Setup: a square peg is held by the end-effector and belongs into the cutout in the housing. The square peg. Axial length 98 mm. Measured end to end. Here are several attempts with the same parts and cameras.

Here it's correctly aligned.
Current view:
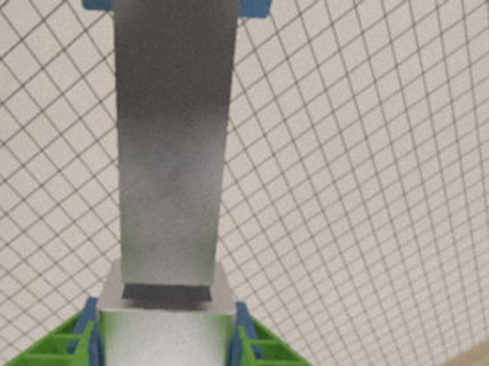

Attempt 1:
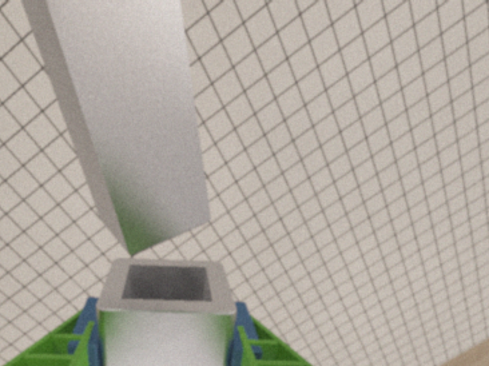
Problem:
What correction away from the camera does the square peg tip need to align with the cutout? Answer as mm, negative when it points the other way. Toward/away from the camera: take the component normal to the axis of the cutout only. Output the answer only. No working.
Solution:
-3.2
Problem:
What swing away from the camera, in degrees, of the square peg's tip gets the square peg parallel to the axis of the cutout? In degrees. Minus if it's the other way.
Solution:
-14
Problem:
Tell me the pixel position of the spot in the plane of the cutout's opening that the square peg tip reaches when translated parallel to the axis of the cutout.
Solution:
(153, 276)

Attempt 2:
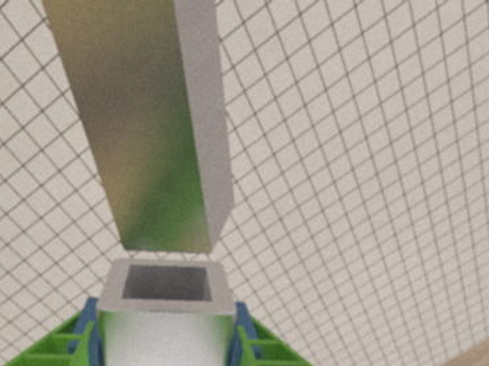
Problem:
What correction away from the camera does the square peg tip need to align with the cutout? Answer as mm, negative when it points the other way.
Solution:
+1.1
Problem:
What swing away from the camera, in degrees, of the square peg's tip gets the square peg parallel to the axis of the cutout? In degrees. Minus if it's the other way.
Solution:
-13
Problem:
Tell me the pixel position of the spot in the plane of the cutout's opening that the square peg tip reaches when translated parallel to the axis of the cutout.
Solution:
(179, 283)

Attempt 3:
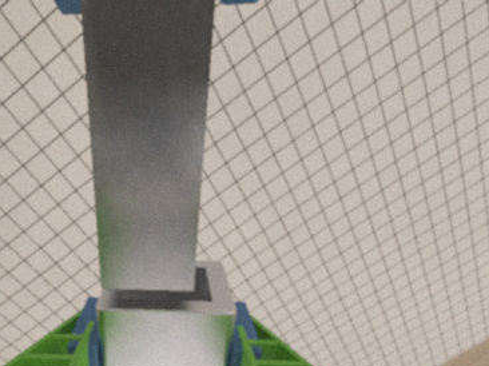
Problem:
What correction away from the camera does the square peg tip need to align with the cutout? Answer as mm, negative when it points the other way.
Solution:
+1.3
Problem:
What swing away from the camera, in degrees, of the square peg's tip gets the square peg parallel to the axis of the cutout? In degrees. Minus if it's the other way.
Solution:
-3
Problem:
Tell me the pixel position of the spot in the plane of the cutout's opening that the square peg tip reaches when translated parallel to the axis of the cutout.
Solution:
(149, 283)

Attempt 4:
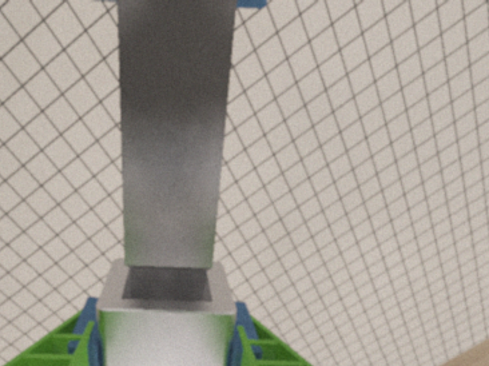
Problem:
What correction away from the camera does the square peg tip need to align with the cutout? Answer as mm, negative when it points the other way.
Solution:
-5.1
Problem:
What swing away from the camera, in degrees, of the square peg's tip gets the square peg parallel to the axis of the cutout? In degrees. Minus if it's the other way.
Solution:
0
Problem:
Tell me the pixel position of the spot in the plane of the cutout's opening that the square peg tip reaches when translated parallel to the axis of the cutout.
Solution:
(168, 273)

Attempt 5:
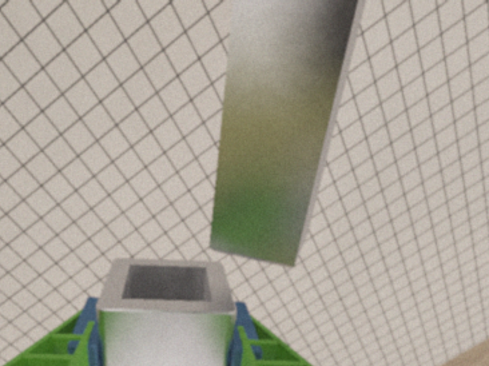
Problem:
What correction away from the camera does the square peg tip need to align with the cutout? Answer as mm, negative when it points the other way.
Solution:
-8.7
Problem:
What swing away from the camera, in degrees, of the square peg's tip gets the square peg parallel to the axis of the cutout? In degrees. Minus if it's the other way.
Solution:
-5
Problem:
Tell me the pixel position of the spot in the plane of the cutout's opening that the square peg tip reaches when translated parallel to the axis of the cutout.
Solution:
(255, 275)

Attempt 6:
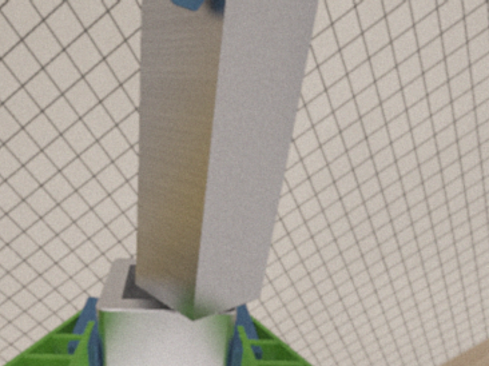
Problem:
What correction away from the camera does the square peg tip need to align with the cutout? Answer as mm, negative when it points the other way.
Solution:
+8.3
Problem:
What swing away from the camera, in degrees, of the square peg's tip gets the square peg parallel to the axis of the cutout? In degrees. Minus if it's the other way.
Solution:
0
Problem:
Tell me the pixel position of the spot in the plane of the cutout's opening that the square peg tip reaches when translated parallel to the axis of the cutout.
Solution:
(196, 297)

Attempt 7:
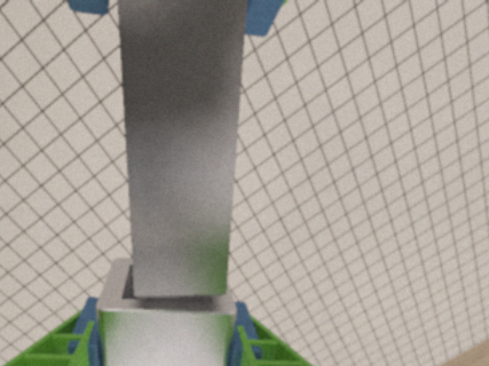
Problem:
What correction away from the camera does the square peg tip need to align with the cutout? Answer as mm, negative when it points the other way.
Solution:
+1.8
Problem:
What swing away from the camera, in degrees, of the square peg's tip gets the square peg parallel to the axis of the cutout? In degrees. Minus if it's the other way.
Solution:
0
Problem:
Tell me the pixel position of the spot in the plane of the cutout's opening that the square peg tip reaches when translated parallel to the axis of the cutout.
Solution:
(178, 284)
